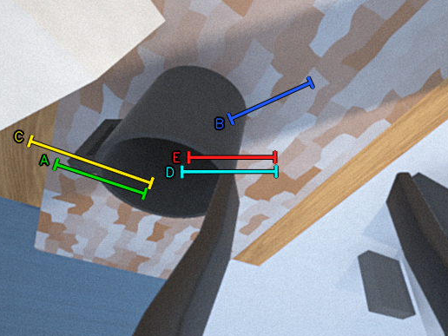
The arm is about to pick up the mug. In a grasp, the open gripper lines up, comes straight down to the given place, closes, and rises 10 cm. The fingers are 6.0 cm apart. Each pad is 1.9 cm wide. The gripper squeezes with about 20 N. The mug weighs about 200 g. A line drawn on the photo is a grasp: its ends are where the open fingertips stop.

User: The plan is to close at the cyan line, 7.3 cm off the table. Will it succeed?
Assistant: Yes.
